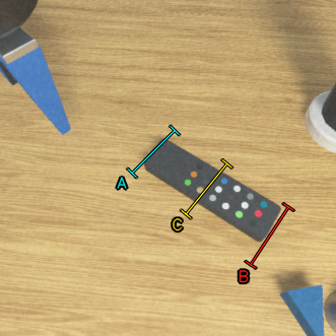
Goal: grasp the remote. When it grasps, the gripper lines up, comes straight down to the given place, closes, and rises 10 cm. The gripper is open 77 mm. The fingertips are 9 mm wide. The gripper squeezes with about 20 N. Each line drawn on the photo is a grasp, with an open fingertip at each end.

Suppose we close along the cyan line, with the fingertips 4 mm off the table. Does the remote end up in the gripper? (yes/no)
no
